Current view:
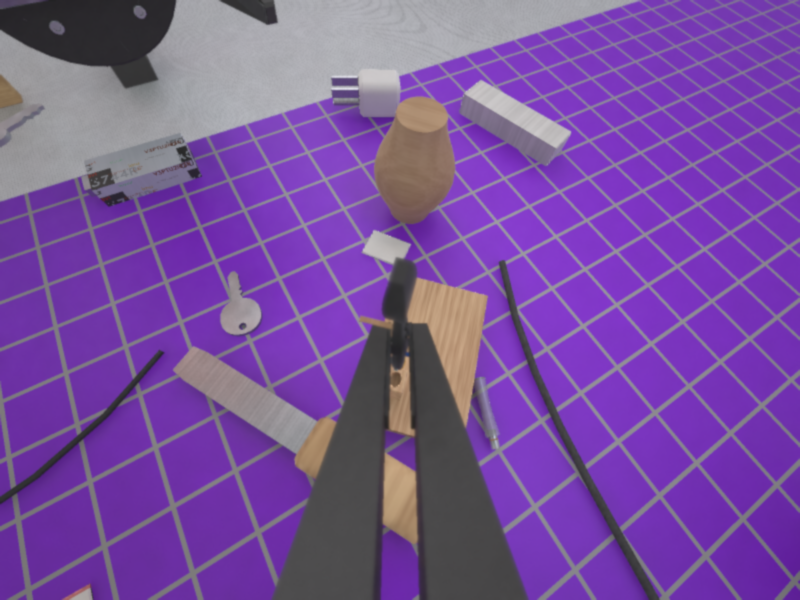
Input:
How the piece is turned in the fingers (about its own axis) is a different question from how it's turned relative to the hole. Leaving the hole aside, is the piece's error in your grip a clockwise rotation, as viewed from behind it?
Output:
Yes

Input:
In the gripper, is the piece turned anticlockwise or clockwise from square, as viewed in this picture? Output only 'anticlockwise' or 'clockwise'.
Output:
clockwise

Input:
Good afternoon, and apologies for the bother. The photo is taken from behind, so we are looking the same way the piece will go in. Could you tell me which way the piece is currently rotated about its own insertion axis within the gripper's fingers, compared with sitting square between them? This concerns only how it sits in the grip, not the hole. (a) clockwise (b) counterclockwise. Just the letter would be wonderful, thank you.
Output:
a

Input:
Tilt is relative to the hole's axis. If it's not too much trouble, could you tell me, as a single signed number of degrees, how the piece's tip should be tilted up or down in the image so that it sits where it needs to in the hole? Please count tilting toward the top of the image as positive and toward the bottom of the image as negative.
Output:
-3°

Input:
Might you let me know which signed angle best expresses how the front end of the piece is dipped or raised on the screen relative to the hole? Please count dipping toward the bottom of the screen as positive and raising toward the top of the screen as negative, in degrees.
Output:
-3°

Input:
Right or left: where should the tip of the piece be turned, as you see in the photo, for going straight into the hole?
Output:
left
